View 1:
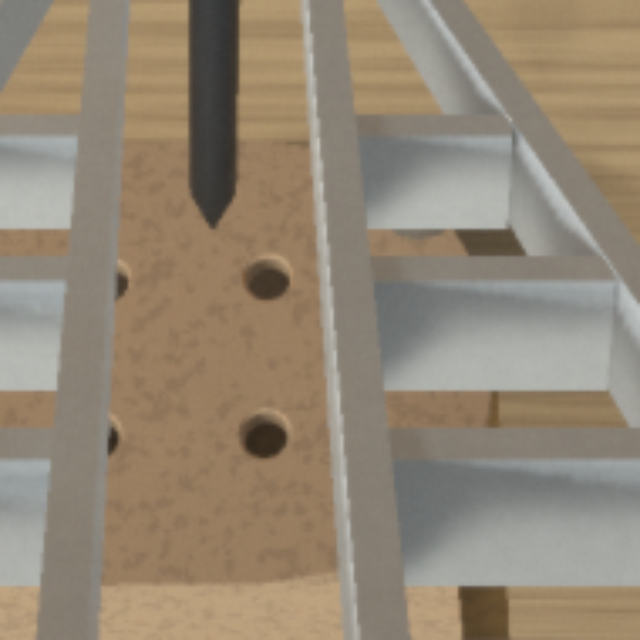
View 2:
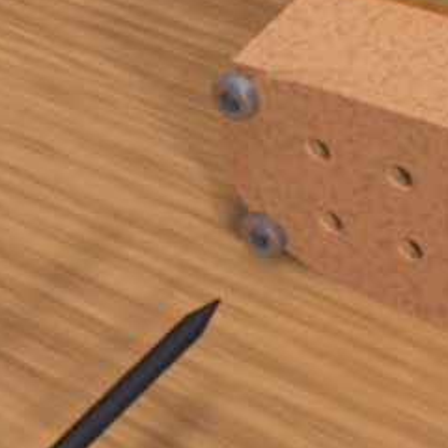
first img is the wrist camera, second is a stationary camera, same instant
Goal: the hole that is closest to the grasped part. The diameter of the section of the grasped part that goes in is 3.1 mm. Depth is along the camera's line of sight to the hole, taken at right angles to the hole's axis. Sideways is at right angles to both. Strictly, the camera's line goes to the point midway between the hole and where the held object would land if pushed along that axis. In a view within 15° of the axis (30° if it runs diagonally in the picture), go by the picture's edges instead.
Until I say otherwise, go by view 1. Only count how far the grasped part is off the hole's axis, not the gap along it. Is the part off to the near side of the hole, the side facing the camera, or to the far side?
far

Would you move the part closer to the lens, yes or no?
Yes

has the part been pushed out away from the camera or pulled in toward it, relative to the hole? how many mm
pushed out away from the camera, 4 mm

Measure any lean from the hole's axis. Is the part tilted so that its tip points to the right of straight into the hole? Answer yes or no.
no
